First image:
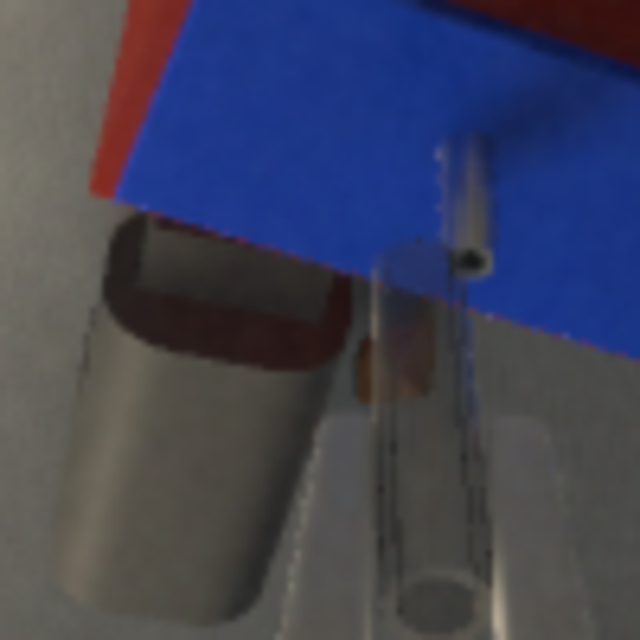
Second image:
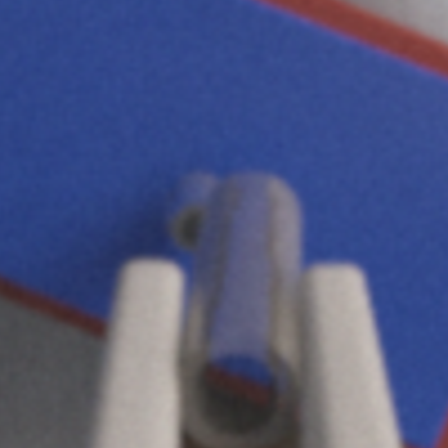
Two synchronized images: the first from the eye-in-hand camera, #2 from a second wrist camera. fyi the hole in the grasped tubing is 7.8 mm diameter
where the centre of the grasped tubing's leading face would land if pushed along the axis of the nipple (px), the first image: (417, 270)

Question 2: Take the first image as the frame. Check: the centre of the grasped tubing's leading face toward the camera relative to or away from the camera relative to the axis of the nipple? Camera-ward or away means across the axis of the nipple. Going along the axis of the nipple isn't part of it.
away
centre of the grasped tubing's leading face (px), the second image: (251, 217)

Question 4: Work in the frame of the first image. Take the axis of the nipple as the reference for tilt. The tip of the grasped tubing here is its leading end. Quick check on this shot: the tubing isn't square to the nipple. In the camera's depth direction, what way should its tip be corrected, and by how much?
Toward the camera, 7.6°

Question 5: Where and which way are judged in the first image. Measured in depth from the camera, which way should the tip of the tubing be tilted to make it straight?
Toward the camera
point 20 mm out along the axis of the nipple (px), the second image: (195, 258)
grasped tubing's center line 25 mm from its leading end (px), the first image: (425, 408)
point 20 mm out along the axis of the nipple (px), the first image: (472, 384)
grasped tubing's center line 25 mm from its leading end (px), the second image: (245, 287)
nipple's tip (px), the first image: (470, 262)
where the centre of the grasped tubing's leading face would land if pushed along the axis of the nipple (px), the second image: (251, 216)
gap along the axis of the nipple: 0.8 mm
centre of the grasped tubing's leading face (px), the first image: (417, 275)
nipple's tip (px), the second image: (196, 228)
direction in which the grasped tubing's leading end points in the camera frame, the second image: [0.06, -0.19, 0.98]

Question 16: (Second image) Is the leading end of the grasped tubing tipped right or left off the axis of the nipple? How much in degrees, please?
2.6° right

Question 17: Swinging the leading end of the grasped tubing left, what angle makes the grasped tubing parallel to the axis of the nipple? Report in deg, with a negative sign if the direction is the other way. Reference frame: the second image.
+2.6
